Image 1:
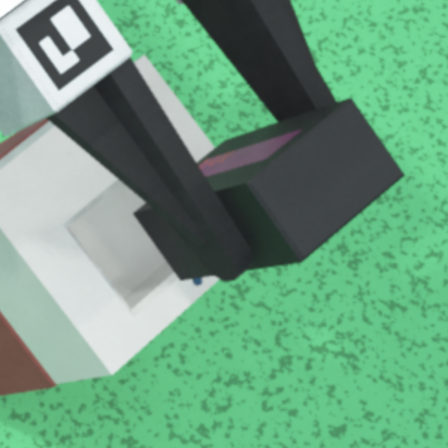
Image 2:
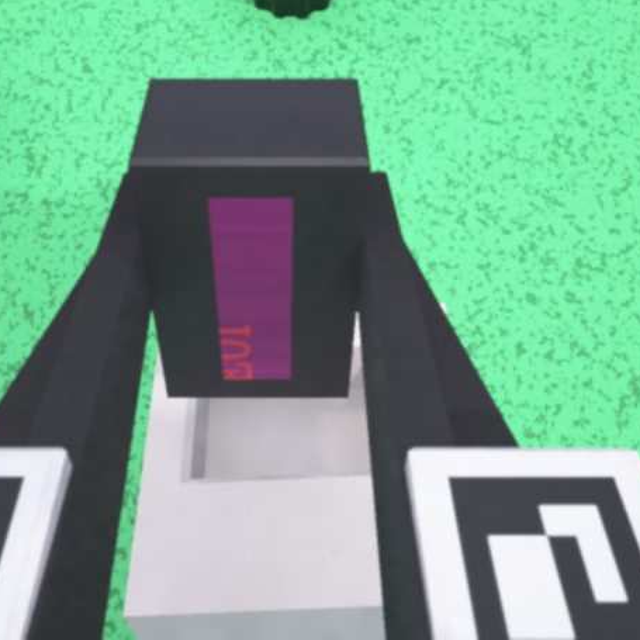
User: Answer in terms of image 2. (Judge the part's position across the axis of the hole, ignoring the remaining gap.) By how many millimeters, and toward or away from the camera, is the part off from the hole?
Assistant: 2.3 mm away from the camera.
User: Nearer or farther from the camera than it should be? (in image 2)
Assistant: farther
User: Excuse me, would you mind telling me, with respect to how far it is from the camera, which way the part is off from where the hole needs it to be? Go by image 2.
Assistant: Too far from the camera
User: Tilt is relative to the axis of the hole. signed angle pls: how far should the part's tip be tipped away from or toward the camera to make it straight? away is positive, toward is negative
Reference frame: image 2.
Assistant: +2°
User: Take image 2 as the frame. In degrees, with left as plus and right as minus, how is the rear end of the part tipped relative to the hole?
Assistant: -4°
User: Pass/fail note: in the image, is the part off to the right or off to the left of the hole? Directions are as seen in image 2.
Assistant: Off to the left
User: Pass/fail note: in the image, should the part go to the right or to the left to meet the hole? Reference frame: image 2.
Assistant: To the right
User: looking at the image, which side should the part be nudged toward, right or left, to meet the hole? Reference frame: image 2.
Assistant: right
